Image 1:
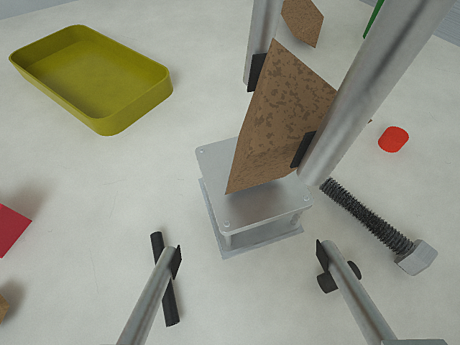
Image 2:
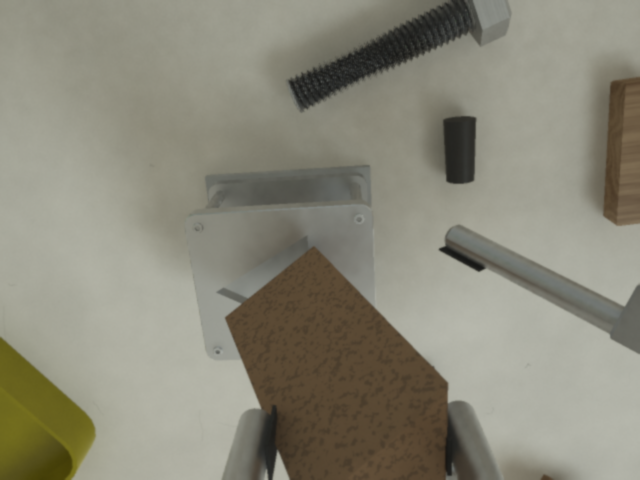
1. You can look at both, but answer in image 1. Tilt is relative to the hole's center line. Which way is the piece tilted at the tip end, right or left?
Left
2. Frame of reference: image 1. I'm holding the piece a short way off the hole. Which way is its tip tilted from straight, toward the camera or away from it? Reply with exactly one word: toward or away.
away
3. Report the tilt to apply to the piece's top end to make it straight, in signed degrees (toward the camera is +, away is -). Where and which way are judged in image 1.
-19.8°
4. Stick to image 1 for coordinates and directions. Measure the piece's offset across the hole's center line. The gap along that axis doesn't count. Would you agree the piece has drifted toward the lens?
Yes
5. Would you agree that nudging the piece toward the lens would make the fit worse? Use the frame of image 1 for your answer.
Yes
